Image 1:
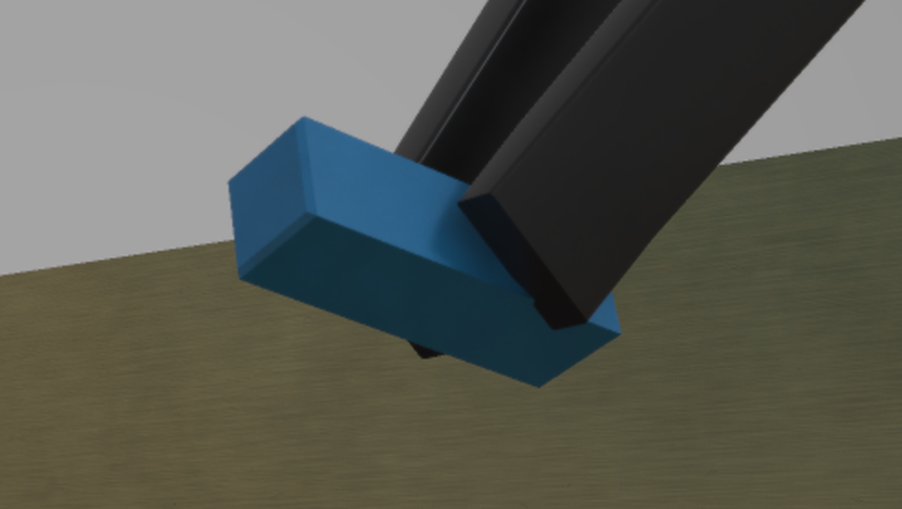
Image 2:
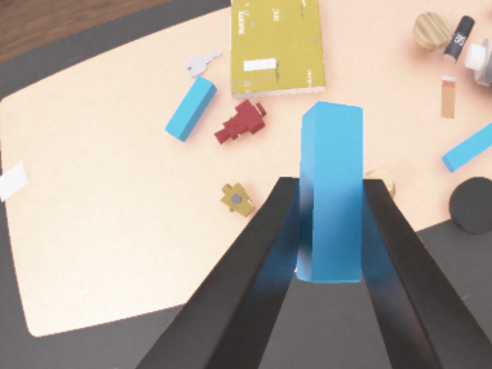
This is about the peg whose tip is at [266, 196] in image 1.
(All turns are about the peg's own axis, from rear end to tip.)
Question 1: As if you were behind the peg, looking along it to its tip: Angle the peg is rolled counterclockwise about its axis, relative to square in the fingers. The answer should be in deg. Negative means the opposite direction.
-20.5

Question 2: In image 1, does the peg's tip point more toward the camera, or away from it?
toward

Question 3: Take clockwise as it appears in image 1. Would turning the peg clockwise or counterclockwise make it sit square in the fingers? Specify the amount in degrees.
clockwise, 20.5°
